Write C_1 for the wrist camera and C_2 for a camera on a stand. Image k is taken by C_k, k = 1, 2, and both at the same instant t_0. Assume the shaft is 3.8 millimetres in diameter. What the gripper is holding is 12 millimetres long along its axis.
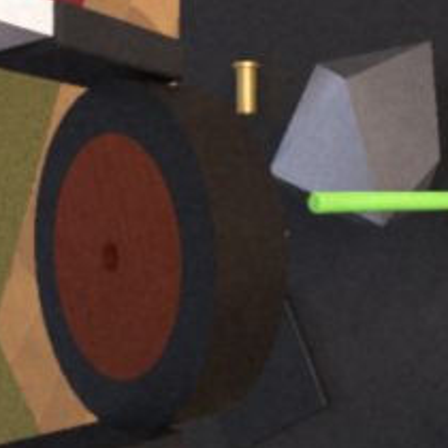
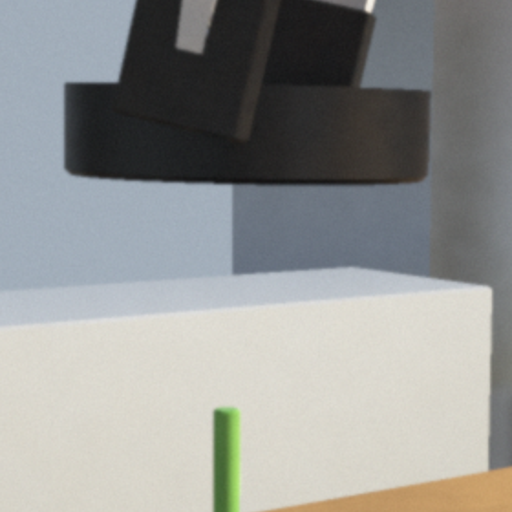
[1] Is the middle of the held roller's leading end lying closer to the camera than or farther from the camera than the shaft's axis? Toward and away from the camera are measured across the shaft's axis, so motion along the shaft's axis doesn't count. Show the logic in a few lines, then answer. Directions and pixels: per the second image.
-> The second image: leading end at [246, 176], shaft at [226, 408]
The first image: leading end at [181, 253], shaft at [314, 202]
Let g be the gap along the axis, d the offset away from the second image's camera, and s the offset to the right in the second image
s ≈ 2.6 mm
In the second image it looks 30.6 mm out along the axis: 0.98 g + 0.19 d = 30.6
In the first image it looks 7.2 mm across the axis (down is positive): -0.95 d - 0.32 s = 7.2
Solving: g = 32.9 mm, d = -8.5 mm
Final answer: Closer
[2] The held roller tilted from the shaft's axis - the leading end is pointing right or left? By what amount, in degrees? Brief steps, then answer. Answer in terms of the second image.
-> Leading end at [246, 176]
10 mm back along its center line: [248, 100]
If it were straight, that would be at [247, 100]
The difference has a component of 0.9 px right
At about 7.6 px/mm, that's 0.9 / 7.6 = 0.1 mm
Its back end leans asin(0.1 / 10) = 1° that way, so its leading end points left
Final answer: 1° left
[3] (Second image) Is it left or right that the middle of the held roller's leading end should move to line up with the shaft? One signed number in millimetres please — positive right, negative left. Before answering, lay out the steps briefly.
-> Leading end at [246, 176], shaft at [226, 408]
Gap along the axis ≈ 32.9 mm
Pushed straight on, it lands at [245, 421]
Its miss has a component of 19.2 px right
Scale that way ≈ 7.29 px/mm
Offset = 19.2 / 7.29 = 2.6 mm
Final answer: -2.6
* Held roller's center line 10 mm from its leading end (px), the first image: [121, 256]
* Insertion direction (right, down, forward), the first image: [0.73, -0.06, 0.68]
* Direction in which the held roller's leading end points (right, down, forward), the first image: [0.72, -0.05, 0.69]
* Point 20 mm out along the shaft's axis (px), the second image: [227, 266]
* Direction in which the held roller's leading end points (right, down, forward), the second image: [-0.02, 0.99, 0.11]
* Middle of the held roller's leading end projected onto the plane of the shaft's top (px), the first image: [335, 242]
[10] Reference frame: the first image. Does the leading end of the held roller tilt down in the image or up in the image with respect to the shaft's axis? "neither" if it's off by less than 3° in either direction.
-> neither
